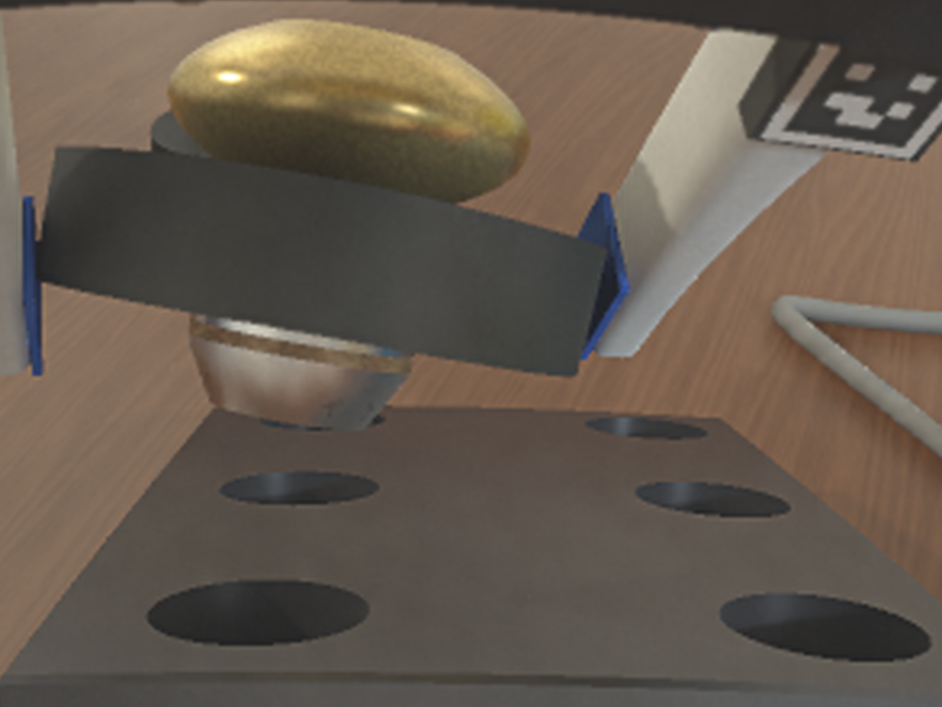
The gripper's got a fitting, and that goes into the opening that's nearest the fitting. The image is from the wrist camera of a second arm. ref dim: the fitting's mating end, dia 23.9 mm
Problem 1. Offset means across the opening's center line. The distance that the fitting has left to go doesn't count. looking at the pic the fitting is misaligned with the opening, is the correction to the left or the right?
to the left
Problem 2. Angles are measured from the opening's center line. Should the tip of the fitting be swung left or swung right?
It should be swung right.
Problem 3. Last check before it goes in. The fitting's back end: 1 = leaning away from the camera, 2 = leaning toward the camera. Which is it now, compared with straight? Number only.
1
